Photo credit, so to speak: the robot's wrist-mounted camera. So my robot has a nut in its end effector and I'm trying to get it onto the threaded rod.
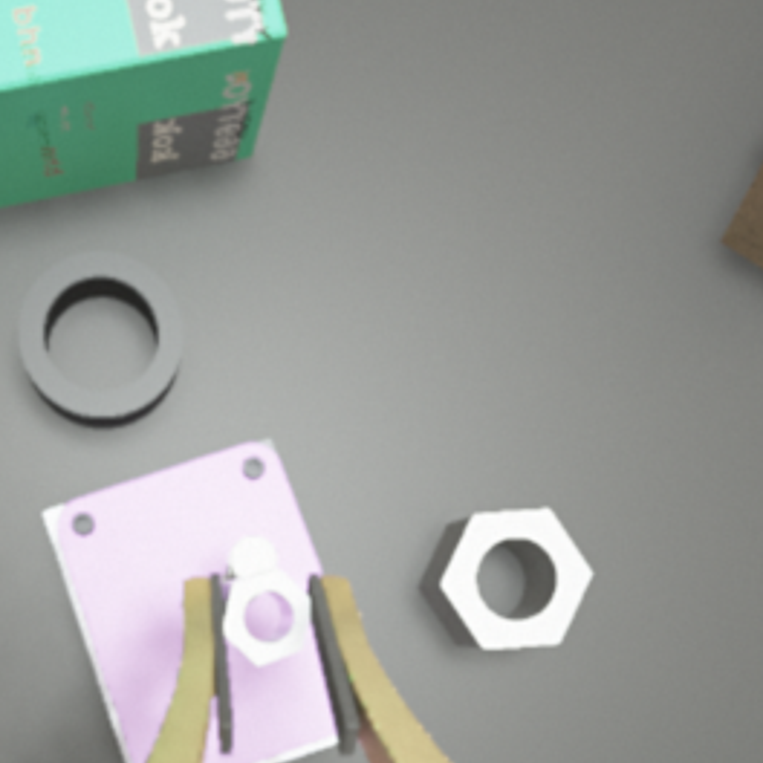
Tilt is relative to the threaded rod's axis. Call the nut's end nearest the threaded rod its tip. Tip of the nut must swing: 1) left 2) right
2
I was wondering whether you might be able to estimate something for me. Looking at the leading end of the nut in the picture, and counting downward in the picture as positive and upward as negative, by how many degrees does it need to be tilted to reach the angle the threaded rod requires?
+11°
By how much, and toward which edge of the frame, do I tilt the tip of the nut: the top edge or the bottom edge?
11° toward the bottom edge
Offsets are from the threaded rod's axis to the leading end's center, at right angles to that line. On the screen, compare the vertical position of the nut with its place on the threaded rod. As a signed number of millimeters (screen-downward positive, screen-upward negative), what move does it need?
-10 mm
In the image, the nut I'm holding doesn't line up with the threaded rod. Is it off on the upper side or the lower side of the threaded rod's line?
lower
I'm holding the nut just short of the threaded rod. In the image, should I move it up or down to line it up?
up
